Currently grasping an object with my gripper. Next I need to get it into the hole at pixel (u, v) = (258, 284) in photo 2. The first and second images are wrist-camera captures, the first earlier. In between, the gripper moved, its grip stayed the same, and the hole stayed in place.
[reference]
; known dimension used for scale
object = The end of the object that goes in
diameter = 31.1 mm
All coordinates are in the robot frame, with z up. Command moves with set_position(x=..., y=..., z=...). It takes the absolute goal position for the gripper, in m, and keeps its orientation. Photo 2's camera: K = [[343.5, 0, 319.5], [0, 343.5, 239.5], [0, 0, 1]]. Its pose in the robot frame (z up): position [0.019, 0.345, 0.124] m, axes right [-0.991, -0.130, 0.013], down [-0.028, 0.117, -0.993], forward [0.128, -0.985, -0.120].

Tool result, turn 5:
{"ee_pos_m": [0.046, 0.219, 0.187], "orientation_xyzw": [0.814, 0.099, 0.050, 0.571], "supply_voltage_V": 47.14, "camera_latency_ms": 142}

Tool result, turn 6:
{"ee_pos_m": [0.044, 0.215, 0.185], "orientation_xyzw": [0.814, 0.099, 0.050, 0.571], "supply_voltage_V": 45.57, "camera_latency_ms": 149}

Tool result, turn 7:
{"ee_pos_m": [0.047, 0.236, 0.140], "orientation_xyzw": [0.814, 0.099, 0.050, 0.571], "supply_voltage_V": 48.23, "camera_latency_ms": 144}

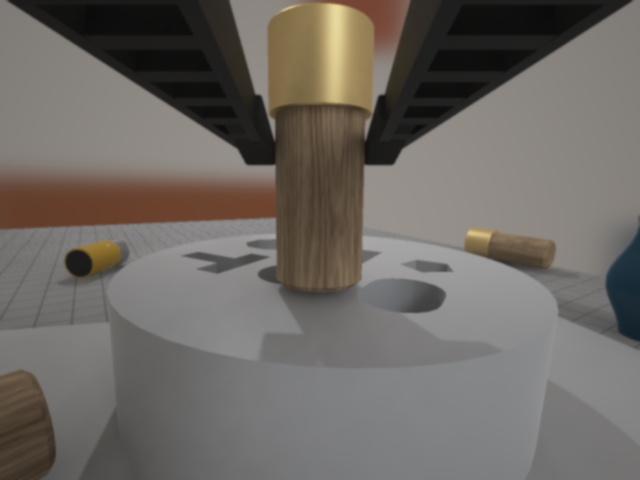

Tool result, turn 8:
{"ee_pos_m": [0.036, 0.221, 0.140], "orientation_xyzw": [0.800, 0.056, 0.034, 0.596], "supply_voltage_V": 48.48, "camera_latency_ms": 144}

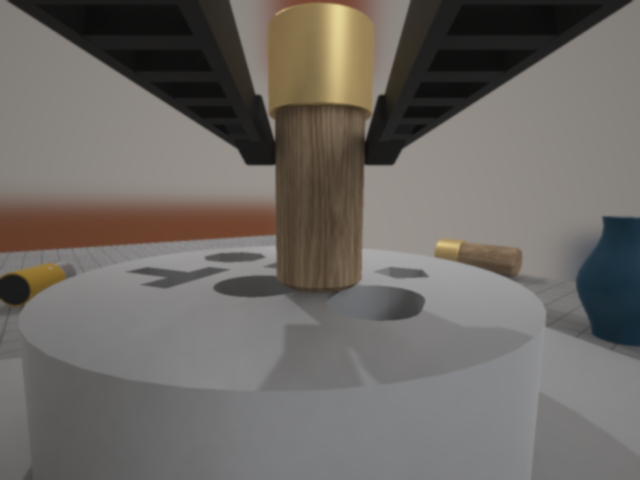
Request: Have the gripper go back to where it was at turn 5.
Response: set_position(x=0.046, y=0.219, z=0.187)

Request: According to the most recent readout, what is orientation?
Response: [0.800, 0.056, 0.034, 0.596]
